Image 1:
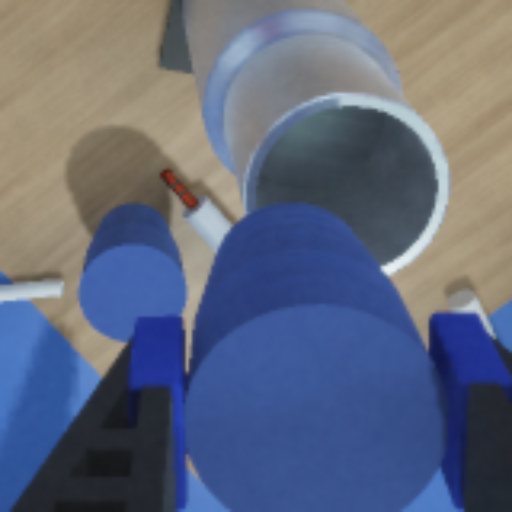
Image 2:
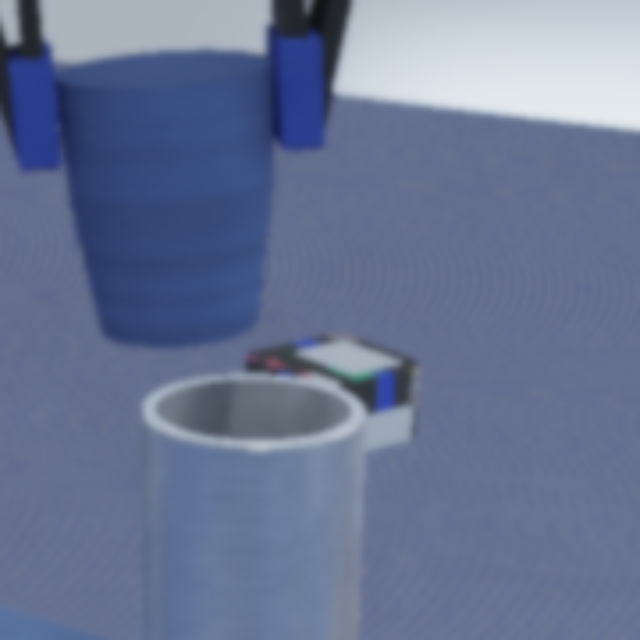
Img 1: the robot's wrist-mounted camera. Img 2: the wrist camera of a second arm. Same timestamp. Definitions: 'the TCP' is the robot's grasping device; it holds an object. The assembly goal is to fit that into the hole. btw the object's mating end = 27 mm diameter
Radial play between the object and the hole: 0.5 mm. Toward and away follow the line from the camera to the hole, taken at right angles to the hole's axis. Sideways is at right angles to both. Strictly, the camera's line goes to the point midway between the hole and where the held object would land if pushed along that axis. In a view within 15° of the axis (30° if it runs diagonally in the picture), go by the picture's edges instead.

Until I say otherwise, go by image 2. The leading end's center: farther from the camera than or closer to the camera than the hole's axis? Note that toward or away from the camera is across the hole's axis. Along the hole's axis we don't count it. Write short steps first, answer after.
Image 2: leading end at [179, 324], hole at [253, 408]
Image 1: leading end at [289, 273], hole at [346, 192]
Let g be the gap along the axis, d the offset away from image 2's camera, and s the offset to the right in image 2
s ≈ -10.3 mm
In image 2 it looks 11.2 mm out along the axis: 0.95 g + 0.32 d + 0.01 s = 11.2
In image 1 it looks 6.6 mm out along the axis: 0.43 g - 0.78 d + 0.45 s = 6.6
Solving: g = 14.1 mm, d = -6.6 mm
So: closer
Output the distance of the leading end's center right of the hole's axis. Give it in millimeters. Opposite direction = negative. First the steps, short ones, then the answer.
Leading end at [179, 324], hole at [253, 408]
Gap along the axis ≈ 14.1 mm
Pushed straight in, it lands at [179, 423]
Its miss has a component of 73.8 px left
Scale that way ≈ 7.16 px/mm
Offset = 73.8 / 7.16 = 10.3 mm
So: -10.3
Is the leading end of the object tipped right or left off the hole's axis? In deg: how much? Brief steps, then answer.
Leading end at [179, 324]
30 mm back along its center line: [165, 104]
If it were straight, that would be at [180, 103]
The difference has a component of 15.1 px left
At about 7.64 px/mm, that's 15.1 / 7.64 = 2.0 mm
Its tail end leans asin(2.0 / 30) = 4° that way, so its leading end points right
So: 4 degrees right
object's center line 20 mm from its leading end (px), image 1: [302, 350]
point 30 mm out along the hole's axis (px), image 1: [395, 287]
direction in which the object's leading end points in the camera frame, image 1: [0.04, -0.24, 0.97]
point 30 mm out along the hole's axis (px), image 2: [256, 199]
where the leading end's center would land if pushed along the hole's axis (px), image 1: [276, 230]
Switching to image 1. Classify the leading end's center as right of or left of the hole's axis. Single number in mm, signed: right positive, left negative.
-12.2
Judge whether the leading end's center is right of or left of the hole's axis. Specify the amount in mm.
12.2 mm left
